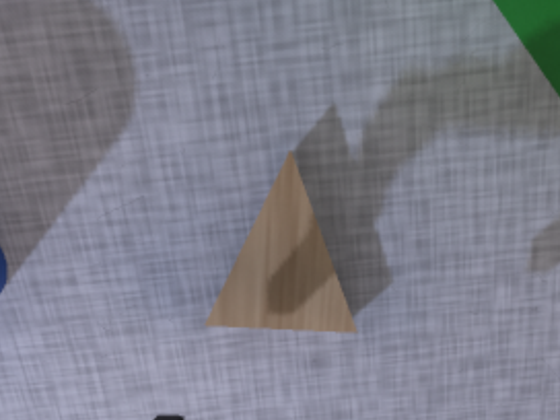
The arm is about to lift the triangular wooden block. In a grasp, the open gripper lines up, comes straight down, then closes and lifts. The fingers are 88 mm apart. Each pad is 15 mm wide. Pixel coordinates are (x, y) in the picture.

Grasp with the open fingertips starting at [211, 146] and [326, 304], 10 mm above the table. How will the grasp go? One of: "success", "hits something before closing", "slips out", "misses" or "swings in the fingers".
hits something before closing
